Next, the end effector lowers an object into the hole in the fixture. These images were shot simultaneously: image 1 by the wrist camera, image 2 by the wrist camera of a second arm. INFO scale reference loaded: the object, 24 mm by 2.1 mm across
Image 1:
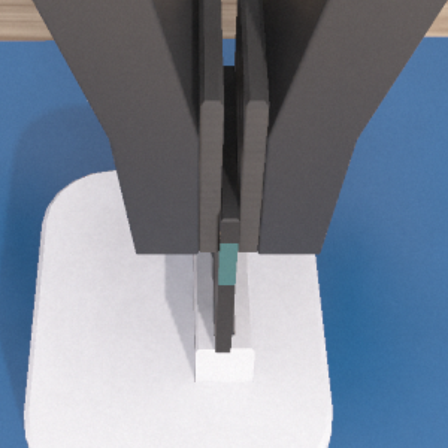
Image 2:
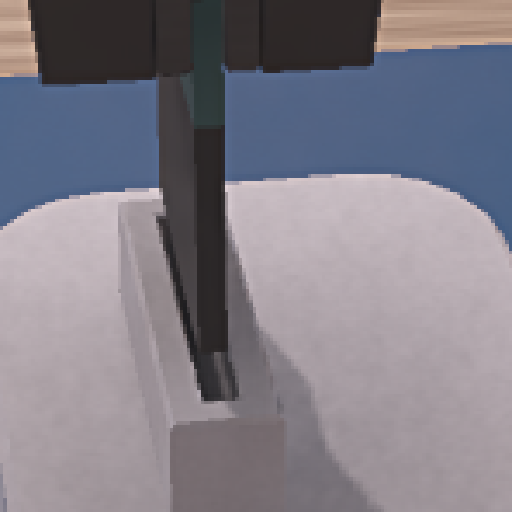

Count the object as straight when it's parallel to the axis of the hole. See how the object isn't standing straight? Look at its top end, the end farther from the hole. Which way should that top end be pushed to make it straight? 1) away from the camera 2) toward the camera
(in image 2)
2
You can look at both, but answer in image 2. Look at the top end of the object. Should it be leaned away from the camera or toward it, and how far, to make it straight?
Toward the camera, 2.6 degrees
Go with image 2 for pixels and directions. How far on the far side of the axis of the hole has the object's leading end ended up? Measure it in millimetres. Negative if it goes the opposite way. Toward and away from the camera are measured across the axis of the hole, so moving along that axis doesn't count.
3.5
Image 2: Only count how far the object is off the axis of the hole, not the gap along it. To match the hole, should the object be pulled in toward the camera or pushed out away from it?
Pulled in
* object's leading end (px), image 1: (221, 278)
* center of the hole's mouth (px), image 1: (221, 261)
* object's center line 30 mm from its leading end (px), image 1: (227, 148)
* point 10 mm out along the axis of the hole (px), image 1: (223, 220)
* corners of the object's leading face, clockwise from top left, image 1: (213, 210), (227, 210), (230, 353), (215, 353)
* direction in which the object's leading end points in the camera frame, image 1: [0.00, 0.61, 0.80]
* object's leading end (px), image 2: (192, 268)
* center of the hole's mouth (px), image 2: (197, 302)
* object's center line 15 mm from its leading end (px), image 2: (188, 86)
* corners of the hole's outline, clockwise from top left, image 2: (157, 215), (191, 212), (240, 397), (203, 400)
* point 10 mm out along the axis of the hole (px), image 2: (195, 185)
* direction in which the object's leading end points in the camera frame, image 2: [-0.04, 0.83, 0.55]
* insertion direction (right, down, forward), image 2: [-0.05, 0.81, 0.58]
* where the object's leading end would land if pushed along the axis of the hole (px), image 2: (192, 276)
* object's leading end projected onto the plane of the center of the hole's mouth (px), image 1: (221, 281)
